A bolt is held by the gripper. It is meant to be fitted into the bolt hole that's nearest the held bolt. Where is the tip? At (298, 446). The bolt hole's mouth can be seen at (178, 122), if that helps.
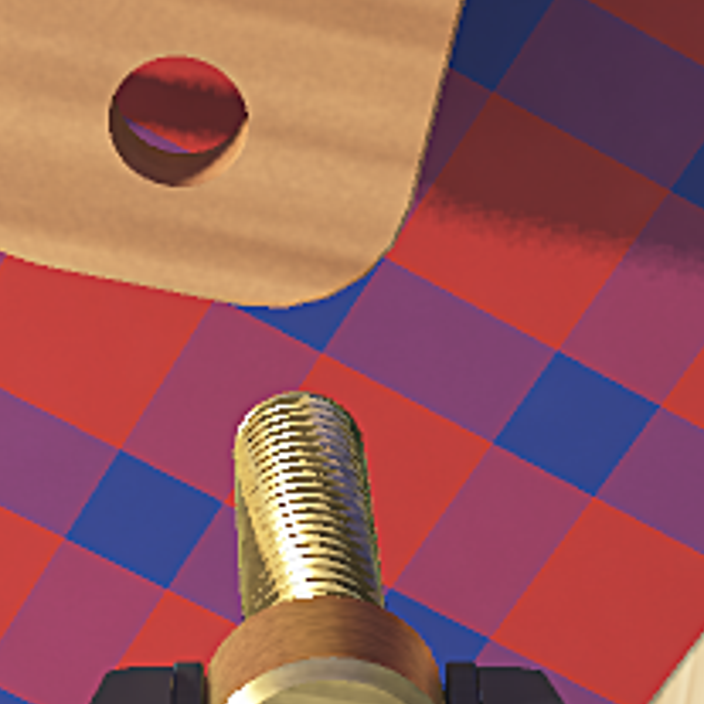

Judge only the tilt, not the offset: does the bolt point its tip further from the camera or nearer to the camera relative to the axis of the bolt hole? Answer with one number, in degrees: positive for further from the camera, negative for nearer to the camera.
+2
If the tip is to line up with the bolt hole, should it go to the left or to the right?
left
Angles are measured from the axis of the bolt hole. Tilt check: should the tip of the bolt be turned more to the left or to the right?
right
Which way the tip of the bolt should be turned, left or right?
It should be turned to the right.
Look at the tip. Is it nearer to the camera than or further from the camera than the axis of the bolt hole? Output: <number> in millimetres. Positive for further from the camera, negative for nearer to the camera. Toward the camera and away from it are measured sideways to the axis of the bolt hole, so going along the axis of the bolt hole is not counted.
+18.2
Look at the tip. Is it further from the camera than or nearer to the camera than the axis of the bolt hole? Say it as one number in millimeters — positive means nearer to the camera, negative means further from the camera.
-18.2
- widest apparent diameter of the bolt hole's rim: 140 px
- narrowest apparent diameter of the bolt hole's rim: 130 px
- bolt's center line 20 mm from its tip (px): (310, 578)
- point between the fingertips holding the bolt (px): (323, 700)
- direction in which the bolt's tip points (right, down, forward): [-0.02, -0.45, 0.89]
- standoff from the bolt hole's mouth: 17.6 mm
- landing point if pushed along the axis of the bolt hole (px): (302, 343)
